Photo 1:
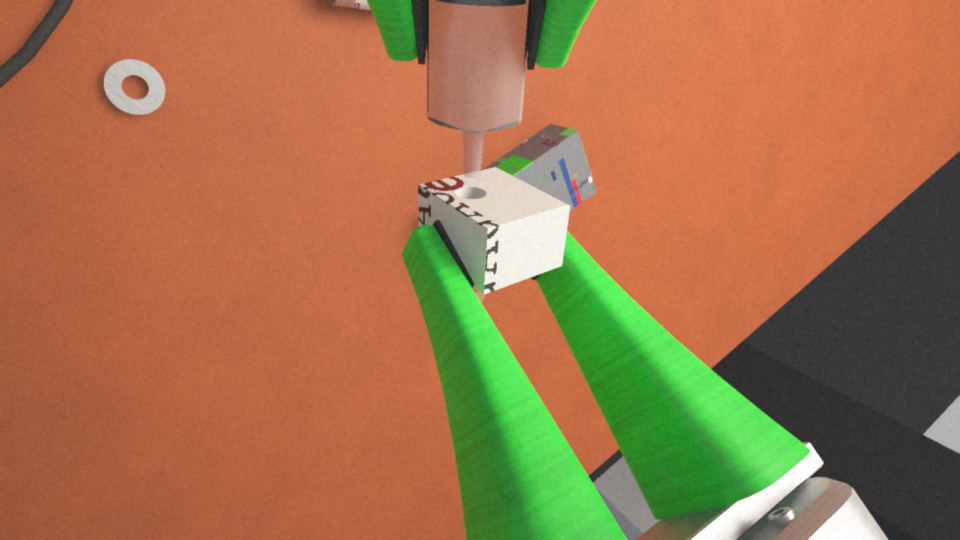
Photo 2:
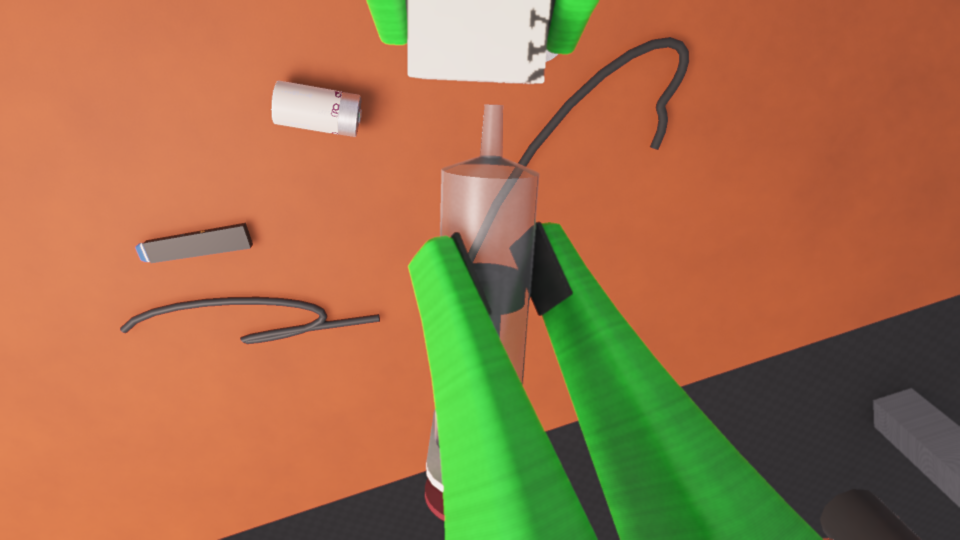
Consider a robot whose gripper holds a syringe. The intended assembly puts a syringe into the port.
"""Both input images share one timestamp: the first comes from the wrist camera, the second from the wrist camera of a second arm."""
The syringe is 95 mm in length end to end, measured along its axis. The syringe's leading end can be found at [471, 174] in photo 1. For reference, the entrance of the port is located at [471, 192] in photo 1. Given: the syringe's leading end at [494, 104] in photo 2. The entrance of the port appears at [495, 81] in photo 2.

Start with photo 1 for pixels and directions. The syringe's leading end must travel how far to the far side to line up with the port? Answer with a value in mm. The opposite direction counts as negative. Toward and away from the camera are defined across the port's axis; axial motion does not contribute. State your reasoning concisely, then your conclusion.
Photo 1: tip at [471, 174], port at [471, 192]
Photo 2: tip at [494, 104], port at [495, 81]
Let g be the gap along the axis, d the offset away from photo 1's camera, and s the offset to the right in photo 1
s ≈ 0.0 mm
In photo 1 it looks 4.1 mm out along the axis: 0.92 g + 0.39 d = 4.1
In photo 2 it looks 0.0 mm across the axis (right is positive): -0.61 d - 0.79 s = 0.0
Solving: g = 4.5 mm, d = 0.0 mm
Answer: 0.0
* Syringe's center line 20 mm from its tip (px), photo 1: [475, 85]
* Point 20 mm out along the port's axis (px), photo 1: [474, 106]
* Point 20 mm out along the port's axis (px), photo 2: [490, 180]
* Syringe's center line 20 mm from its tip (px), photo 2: [488, 201]
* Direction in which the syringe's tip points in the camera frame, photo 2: [0.05, -0.95, -0.30]
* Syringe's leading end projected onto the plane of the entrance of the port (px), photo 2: [495, 81]
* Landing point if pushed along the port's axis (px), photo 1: [471, 192]
